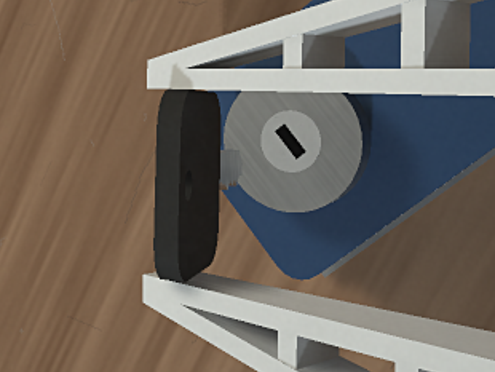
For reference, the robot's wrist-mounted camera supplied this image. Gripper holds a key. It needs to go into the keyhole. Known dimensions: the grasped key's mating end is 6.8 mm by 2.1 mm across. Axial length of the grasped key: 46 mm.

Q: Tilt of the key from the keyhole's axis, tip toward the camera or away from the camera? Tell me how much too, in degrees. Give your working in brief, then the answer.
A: Tip at [236, 168]
30 mm back along its center line: [196, 179]
If it were straight, that would be at [161, 189]
The difference has a component of 34.2 px toward the camera
At about 6.35 px/mm, that's 34.2 / 6.35 = 5.4 mm
Its tail end leans asin(5.4 / 30) = 10° that way, so its tip points away from the camera
=> 10° away
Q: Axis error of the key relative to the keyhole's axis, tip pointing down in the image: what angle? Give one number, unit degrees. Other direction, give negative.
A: 0
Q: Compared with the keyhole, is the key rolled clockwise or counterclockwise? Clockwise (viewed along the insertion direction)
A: clockwise
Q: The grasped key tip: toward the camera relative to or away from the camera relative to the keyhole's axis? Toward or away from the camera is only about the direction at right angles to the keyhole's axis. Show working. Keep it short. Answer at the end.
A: Tip at [236, 168], keyhole at [290, 141]
Gap along the axis ≈ 35.6 mm
Pushed straight in, it lands at [297, 151]
Its miss has a component of 4.3 px toward the camera
Scale that way ≈ 4.69 px/mm
Offset = 4.3 / 4.69 = 0.9 mm
=> toward
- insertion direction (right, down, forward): [0.47, -0.02, 0.88]
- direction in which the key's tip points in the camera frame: [0.31, 0.04, 0.95]
